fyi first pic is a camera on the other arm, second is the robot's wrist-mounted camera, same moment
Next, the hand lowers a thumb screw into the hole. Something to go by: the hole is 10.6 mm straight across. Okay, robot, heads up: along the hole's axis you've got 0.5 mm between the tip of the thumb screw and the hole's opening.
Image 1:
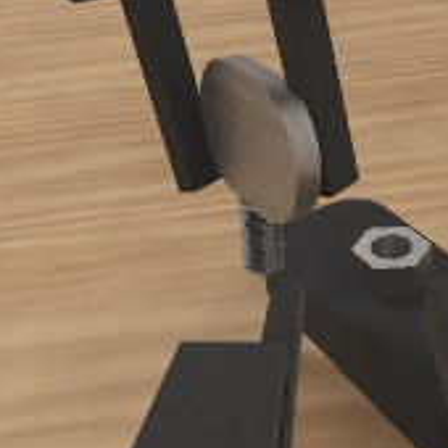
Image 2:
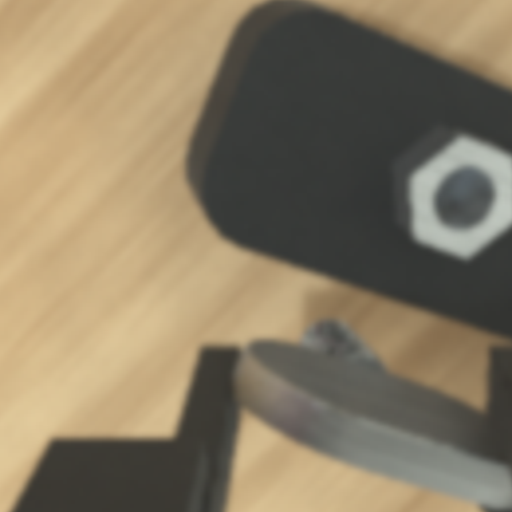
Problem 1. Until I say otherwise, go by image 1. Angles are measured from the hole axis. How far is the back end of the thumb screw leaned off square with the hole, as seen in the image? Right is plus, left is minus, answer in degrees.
3°

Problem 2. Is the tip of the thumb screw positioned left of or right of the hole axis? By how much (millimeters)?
Left, 32 mm

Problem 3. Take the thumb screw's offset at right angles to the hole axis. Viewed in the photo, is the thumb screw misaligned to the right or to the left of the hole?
Left

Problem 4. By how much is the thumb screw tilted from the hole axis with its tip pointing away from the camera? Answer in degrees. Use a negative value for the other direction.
-4

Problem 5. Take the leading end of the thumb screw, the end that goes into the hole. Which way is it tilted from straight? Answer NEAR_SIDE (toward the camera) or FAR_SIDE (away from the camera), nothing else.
NEAR_SIDE

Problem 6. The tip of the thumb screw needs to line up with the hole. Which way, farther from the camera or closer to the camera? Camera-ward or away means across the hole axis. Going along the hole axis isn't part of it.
Farther

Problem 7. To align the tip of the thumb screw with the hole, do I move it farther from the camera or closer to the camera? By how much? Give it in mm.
Farther, 5 mm
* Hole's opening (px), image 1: (391, 246)
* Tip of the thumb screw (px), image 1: (264, 266)
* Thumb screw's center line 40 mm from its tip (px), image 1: (254, 108)
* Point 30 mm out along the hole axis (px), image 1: (391, 137)
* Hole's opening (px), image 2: (464, 198)
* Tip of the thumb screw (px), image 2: (326, 346)
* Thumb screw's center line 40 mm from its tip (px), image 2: (408, 440)
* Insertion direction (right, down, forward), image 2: [-0.26, -0.42, 0.87]
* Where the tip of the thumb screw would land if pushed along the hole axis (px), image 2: (325, 345)
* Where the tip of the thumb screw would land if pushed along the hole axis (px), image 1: (264, 267)
